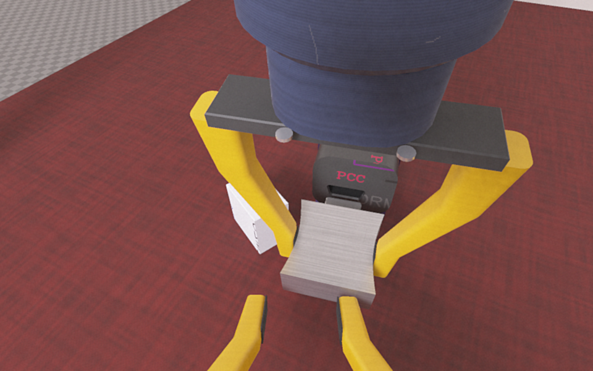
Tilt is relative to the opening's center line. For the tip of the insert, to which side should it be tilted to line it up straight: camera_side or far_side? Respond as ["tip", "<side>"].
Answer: ["tip", "far_side"]
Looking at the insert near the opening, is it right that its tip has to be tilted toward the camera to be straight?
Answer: No
